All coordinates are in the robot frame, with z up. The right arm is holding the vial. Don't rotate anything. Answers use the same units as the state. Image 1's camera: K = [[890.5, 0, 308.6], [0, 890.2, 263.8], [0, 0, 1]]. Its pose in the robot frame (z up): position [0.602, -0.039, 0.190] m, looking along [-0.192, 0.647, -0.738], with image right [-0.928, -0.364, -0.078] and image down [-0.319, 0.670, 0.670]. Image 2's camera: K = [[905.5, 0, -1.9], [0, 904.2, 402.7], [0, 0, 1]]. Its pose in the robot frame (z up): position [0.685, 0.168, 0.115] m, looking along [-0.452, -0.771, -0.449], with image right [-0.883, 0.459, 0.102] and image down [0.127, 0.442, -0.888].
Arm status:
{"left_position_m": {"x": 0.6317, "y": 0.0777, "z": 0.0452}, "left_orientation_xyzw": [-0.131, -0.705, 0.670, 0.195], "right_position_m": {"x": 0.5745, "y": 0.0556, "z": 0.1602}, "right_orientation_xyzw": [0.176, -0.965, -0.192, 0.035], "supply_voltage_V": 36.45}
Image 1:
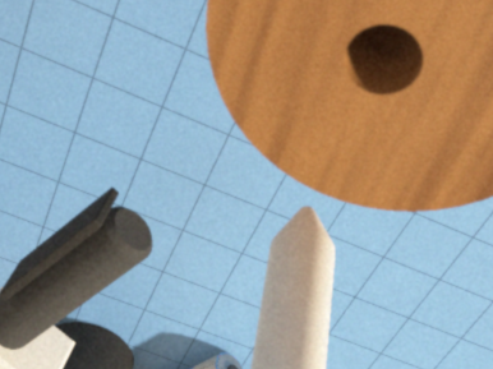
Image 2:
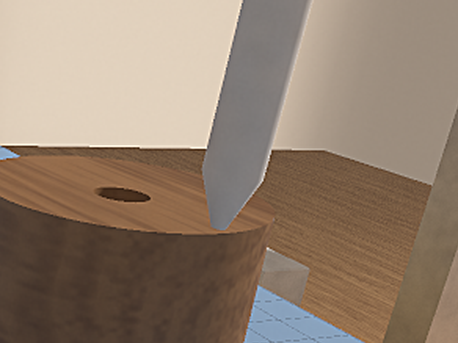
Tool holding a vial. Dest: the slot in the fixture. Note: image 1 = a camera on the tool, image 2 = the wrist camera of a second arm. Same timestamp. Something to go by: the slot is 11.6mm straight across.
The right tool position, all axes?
{"x": 0.5745, "y": 0.0556, "z": 0.1602}
